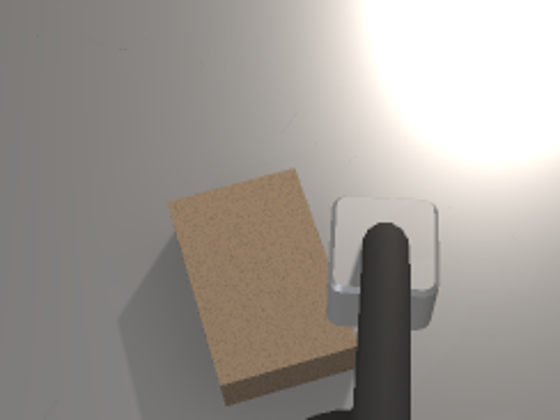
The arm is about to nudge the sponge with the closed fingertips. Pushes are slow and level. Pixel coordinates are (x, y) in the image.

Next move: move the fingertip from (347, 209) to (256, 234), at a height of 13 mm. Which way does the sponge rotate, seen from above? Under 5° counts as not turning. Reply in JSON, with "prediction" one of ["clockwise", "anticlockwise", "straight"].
{"prediction": "anticlockwise"}
